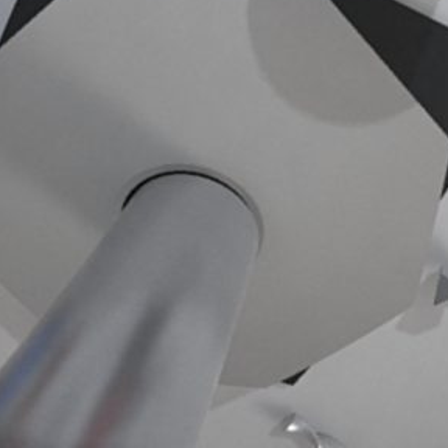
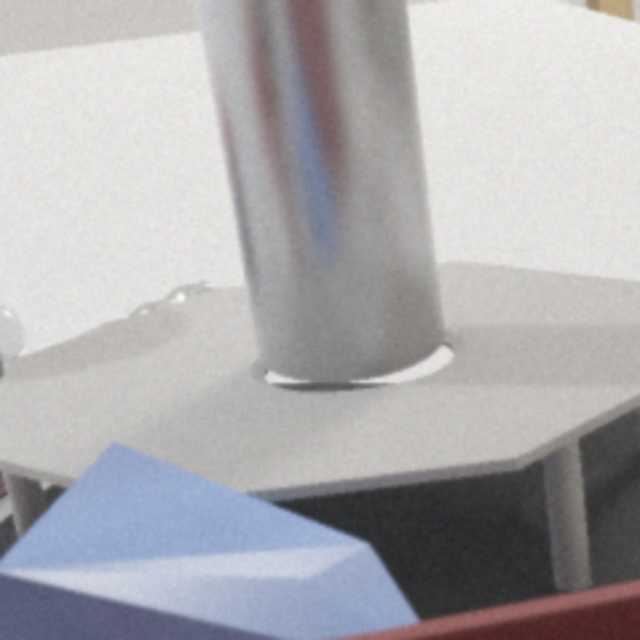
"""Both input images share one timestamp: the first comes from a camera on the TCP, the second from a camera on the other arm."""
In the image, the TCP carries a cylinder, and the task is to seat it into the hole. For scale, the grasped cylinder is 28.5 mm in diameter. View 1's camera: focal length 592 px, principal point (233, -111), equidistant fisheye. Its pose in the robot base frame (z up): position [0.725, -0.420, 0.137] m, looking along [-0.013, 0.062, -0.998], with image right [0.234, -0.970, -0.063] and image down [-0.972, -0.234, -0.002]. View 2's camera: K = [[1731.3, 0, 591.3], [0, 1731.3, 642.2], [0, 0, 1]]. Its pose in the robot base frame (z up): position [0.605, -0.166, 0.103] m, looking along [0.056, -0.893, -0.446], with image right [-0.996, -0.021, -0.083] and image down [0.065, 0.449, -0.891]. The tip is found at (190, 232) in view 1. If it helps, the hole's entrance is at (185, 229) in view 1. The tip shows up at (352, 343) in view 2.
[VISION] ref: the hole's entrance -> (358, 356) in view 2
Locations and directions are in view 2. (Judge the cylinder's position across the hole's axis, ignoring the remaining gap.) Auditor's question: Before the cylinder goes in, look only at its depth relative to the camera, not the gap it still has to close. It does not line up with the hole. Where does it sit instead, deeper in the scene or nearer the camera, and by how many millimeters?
Deeper in the scene, 1.2 mm
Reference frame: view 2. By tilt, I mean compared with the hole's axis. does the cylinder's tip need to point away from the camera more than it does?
no
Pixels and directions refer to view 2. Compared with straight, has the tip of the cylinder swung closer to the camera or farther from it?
farther
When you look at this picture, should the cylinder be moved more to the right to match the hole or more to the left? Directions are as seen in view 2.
right
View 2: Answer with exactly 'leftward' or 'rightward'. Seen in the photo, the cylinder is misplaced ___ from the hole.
leftward
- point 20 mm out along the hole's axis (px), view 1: (171, 284)
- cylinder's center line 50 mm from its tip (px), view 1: (104, 399)
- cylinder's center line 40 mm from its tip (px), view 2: (313, 77)
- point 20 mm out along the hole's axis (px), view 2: (339, 225)
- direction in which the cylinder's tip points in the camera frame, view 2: [0.06, 0.83, 0.55]
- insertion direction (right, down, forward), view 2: [0.08, 0.89, 0.45]
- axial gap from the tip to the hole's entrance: 1.8 mm
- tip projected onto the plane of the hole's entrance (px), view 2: (354, 354)
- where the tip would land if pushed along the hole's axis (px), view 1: (191, 227)
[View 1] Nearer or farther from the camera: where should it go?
farther
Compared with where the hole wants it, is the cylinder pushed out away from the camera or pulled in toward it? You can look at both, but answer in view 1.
Pulled in
